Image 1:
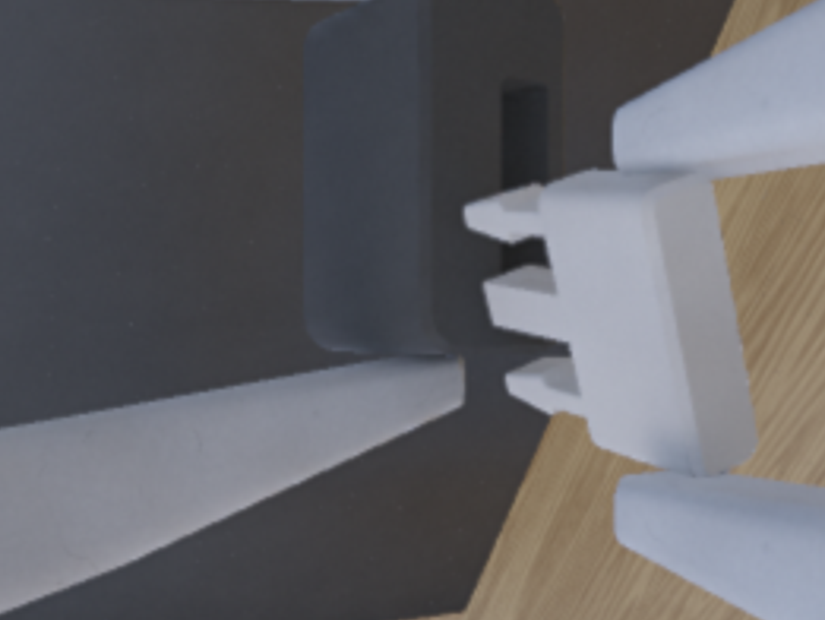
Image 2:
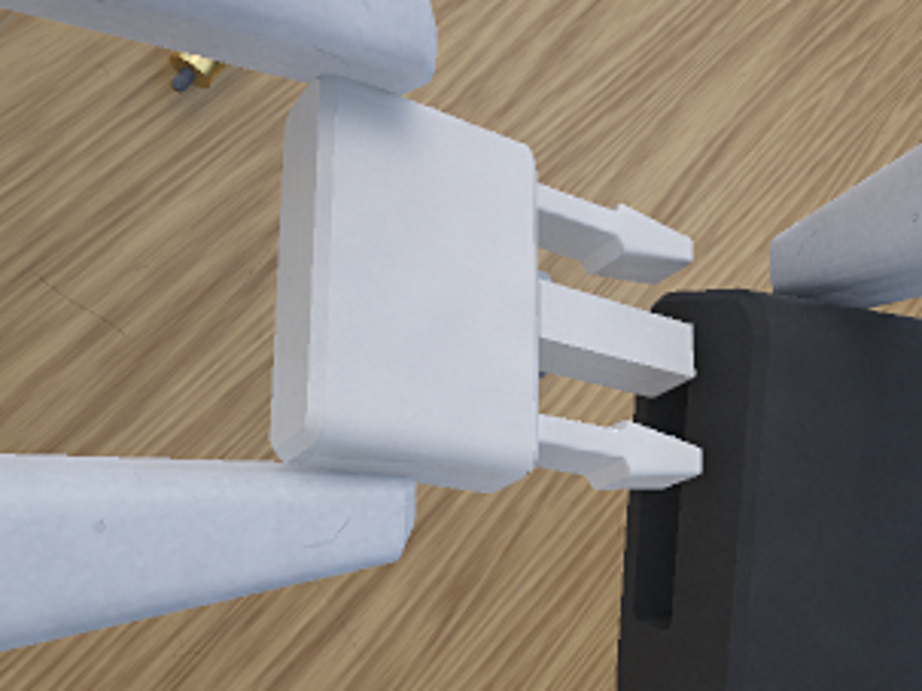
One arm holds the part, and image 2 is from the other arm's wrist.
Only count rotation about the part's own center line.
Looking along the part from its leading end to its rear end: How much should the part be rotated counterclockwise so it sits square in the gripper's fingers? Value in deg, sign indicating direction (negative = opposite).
+20
